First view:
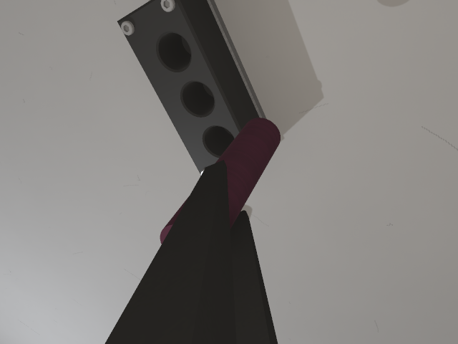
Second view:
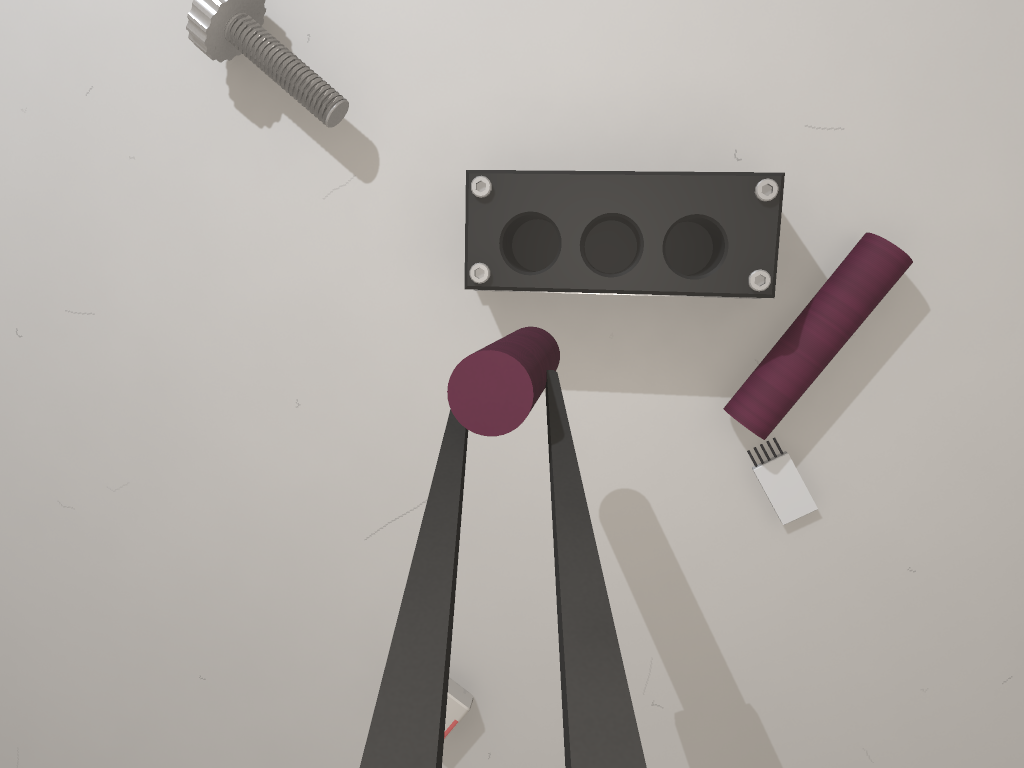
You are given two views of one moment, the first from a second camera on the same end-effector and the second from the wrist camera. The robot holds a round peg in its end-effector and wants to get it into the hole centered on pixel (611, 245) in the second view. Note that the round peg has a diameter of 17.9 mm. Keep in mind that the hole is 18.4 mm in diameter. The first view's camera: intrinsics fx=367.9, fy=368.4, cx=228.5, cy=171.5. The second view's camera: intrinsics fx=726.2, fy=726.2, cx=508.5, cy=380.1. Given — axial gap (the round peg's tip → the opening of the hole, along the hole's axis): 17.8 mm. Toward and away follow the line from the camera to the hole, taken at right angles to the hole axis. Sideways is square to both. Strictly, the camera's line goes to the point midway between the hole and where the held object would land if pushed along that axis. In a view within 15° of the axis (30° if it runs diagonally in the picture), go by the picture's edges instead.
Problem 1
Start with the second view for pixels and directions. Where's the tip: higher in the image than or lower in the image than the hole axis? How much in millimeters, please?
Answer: Lower, 34 mm
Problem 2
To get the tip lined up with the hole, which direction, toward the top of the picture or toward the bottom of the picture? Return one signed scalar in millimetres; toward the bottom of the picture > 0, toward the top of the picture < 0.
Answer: -34
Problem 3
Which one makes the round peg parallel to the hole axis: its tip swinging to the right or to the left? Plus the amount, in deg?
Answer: Left, 0.8°
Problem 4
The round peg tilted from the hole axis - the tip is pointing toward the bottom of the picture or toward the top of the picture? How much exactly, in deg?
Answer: Down, 1.4°
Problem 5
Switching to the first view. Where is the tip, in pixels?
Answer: [261, 135]
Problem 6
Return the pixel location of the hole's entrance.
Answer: [197, 99]
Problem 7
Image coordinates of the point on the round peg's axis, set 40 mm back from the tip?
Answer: [229, 183]
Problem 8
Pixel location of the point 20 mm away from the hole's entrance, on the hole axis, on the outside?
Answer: [179, 114]
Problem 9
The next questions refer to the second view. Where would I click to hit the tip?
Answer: [531, 355]
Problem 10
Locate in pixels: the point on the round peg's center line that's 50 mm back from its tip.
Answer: [507, 377]
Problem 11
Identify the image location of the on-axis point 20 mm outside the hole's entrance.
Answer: [612, 243]
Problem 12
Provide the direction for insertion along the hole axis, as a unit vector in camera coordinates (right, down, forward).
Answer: [0.13, -0.16, 0.98]
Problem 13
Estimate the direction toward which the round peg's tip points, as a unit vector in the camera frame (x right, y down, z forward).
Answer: [0.14, -0.14, 0.98]
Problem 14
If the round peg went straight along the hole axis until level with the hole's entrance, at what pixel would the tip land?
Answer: [536, 348]
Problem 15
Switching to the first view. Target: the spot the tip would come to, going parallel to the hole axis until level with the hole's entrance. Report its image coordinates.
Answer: [272, 120]
